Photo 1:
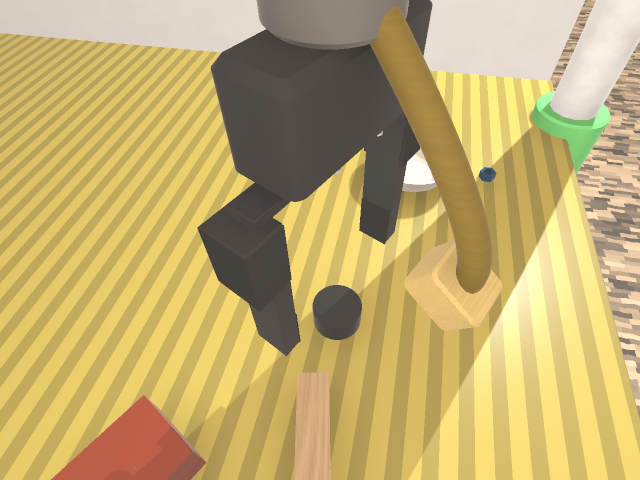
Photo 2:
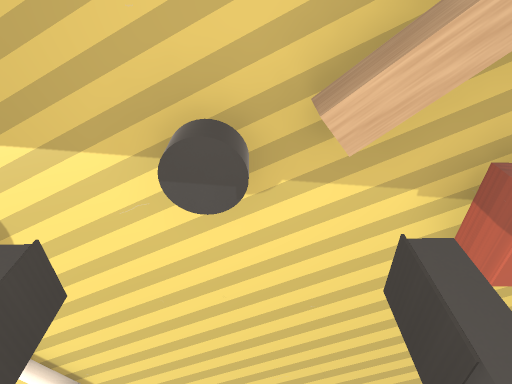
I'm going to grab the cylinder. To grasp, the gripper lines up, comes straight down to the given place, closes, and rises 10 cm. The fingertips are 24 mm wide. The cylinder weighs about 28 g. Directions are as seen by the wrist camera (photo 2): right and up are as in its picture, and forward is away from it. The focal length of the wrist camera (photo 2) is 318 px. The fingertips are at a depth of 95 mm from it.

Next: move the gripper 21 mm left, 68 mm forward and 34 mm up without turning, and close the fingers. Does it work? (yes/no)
yes

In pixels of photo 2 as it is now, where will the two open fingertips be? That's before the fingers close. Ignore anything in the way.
(97, 169) and (293, 166)
